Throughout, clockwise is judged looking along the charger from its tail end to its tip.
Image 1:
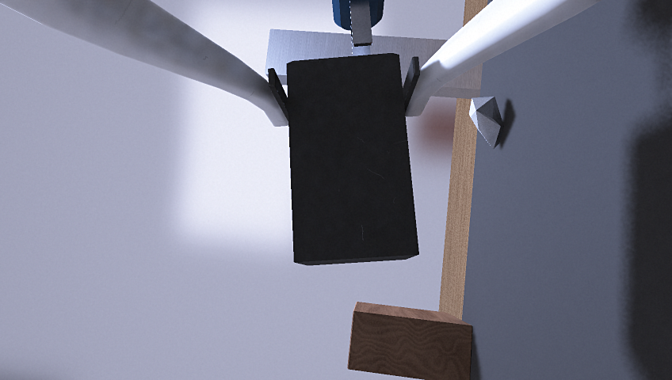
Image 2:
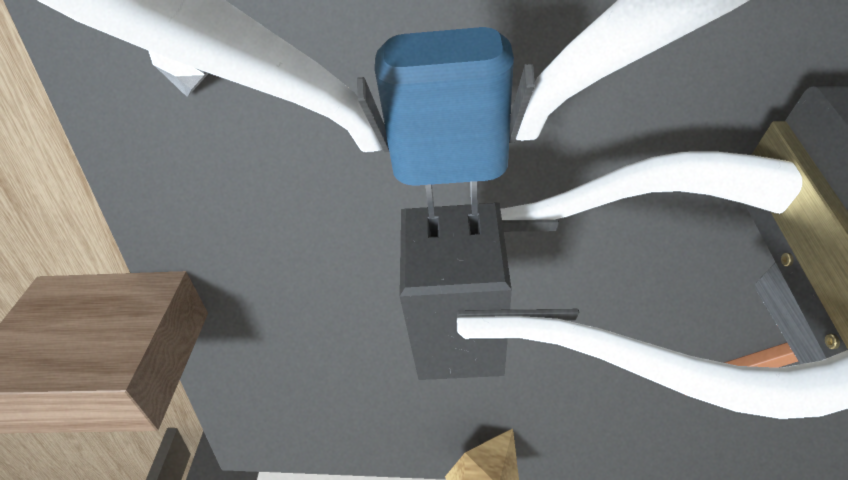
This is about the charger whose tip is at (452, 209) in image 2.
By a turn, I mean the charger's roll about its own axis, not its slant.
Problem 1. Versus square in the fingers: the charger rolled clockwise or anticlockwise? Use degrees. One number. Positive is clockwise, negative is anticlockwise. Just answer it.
0
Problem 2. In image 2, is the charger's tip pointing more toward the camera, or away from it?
away
